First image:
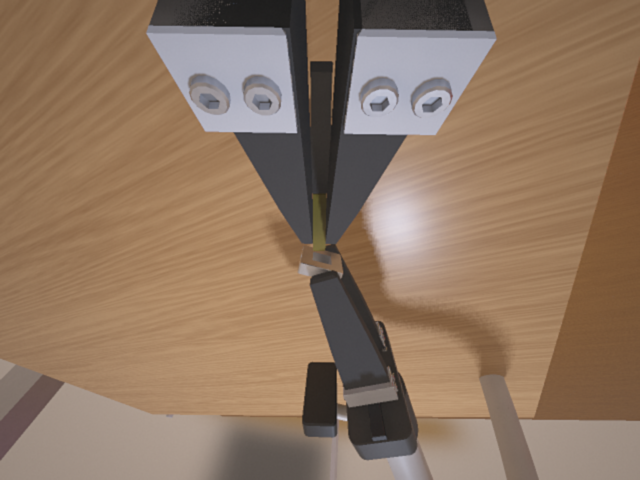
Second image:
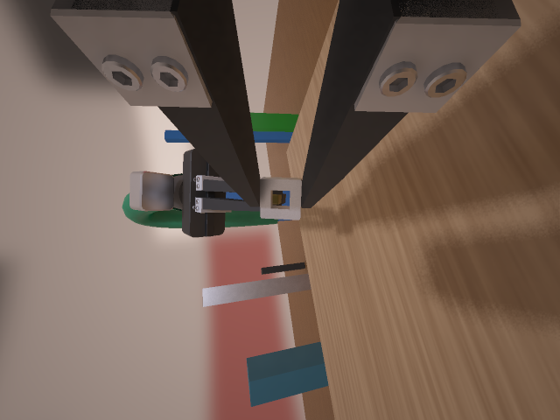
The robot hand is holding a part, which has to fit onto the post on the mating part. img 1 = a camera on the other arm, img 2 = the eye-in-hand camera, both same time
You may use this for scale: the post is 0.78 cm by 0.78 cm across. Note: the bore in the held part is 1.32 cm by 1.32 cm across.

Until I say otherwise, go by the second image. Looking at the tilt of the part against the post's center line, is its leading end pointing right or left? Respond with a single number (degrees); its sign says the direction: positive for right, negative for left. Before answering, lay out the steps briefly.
Leading end at (281, 196)
10 mm back along its center line: (279, 200)
If it were straight, that would be at (280, 197)
The difference has a component of 0.6 px left
At about 1.46 px/mm, that's 0.6 / 1.46 = 0.4 mm
Its back end leans asin(0.4 / 10) = 2° that way, so its leading end points right
So: +2
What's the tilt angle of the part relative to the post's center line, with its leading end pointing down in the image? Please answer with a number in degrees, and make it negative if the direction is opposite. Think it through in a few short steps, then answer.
Leading end at (281, 196)
10 mm back along its center line: (279, 200)
If it were straight, that would be at (280, 197)
The difference has a component of 3.8 px down in the image
At about 1.47 px/mm, that's 3.8 / 1.47 = 2.6 mm
Its back end leans asin(2.6 / 10) = 15° that way, so its leading end points up in the image
So: -15
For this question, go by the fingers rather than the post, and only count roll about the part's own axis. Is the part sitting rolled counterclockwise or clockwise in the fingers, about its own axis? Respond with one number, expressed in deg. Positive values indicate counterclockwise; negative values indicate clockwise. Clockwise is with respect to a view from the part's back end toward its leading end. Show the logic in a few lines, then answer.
Across its leading end, its midline runs from (262, 196) to (301, 197)
Square in the fingers, that would run from (262, 195) to (301, 197)
So it's rolled about 1° counterclockwise
So: +1
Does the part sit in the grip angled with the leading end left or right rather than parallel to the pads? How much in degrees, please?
Right, 6°
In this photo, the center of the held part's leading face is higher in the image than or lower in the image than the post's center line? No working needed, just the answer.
Higher
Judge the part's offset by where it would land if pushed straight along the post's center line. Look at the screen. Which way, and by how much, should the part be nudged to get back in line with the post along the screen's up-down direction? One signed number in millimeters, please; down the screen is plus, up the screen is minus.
+1.9 mm
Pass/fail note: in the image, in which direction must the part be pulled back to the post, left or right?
Left
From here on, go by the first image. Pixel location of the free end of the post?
(319, 249)
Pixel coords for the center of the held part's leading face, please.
(322, 258)
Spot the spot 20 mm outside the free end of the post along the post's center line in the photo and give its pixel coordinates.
(318, 275)
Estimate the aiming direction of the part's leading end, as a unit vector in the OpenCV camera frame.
[0.27, -0.89, -0.37]
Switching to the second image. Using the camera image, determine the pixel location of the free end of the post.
(273, 199)
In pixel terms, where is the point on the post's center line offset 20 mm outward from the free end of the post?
(270, 199)
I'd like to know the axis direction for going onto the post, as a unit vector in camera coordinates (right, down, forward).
[0.07, -0.07, 1.00]
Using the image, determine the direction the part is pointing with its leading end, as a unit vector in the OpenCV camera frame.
[0.11, -0.32, 0.94]
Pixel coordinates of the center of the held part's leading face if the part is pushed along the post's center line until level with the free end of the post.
(282, 196)
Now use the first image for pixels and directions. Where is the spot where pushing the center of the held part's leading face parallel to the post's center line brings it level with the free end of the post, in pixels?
(322, 244)
